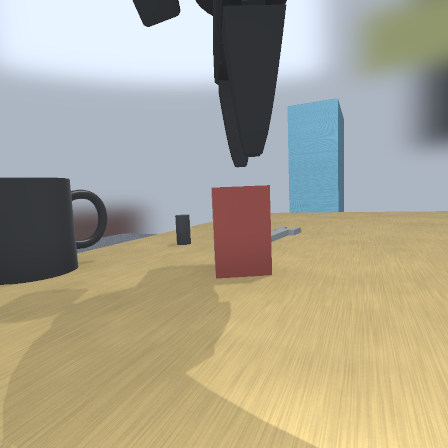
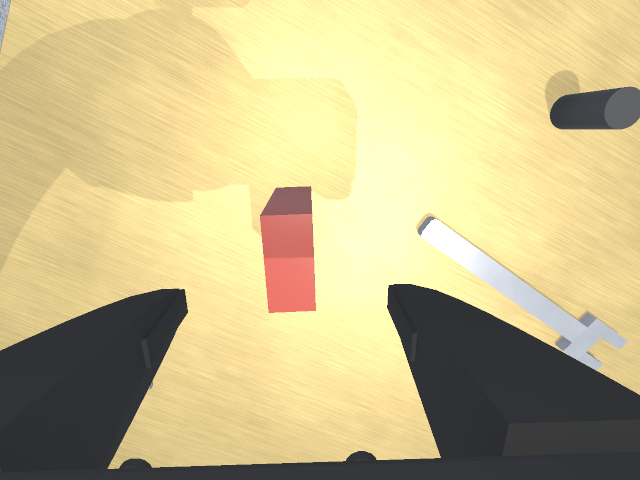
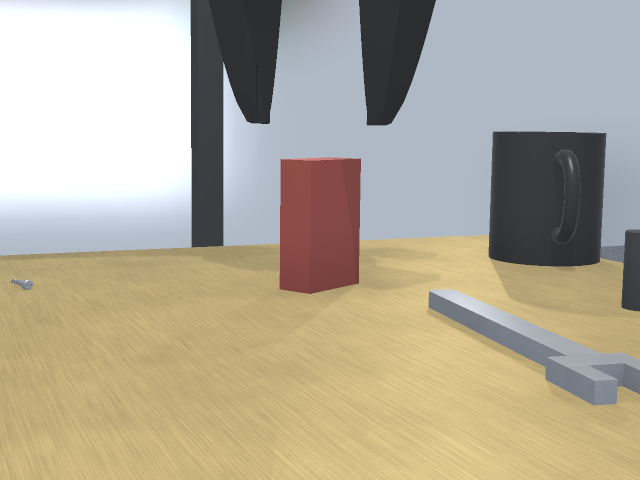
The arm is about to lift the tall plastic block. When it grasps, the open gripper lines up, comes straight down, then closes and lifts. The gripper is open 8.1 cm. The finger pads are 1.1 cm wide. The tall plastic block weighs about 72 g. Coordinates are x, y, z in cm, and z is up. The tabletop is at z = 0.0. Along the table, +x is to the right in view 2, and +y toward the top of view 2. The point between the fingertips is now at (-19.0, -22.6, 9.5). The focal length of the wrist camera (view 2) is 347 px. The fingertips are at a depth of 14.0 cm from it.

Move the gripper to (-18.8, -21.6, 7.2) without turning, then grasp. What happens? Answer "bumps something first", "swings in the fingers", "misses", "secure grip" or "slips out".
secure grip

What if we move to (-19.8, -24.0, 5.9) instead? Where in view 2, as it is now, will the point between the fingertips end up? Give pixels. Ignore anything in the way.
(277, 289)

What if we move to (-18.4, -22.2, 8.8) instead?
(303, 280)
